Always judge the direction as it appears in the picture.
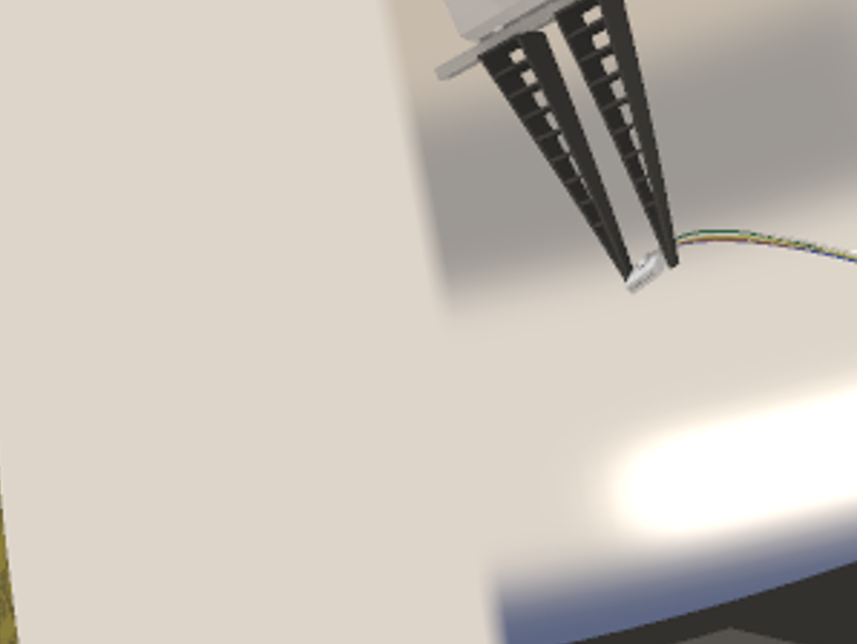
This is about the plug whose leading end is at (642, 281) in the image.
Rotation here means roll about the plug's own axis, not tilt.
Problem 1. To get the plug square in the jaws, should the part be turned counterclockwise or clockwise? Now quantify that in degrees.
Clockwise, 16 degrees
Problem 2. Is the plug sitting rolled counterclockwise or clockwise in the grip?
Counterclockwise
